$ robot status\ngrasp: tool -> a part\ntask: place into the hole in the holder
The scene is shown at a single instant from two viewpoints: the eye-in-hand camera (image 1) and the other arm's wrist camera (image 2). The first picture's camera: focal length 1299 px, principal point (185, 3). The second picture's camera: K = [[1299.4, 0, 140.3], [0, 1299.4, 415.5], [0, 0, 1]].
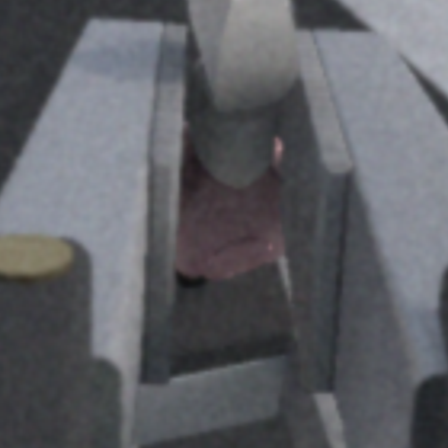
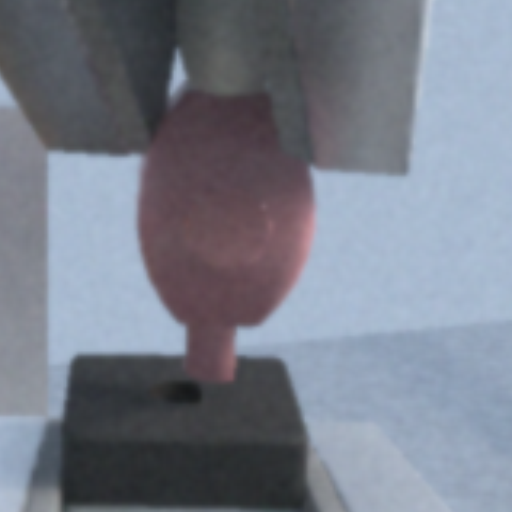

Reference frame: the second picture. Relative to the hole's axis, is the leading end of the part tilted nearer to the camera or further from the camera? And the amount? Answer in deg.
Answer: 0 degrees
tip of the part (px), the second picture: (214, 371)
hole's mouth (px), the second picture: (181, 391)
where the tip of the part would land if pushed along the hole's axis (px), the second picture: (213, 396)
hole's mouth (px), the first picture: (191, 266)
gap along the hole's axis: 2.1 mm
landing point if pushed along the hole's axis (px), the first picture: (216, 269)
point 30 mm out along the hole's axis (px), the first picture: (202, 105)
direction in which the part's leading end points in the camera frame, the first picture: [-0.03, 0.63, 0.78]
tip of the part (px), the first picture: (217, 260)
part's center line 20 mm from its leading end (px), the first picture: (227, 157)
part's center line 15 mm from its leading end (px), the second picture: (223, 182)
